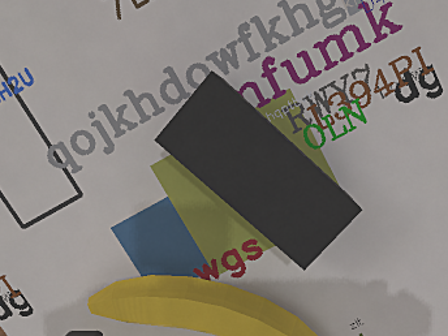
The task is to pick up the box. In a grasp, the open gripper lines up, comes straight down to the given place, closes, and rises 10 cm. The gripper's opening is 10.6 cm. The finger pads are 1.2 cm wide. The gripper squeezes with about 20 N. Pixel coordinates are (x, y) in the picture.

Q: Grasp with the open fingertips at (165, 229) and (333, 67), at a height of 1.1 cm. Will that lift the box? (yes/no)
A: yes
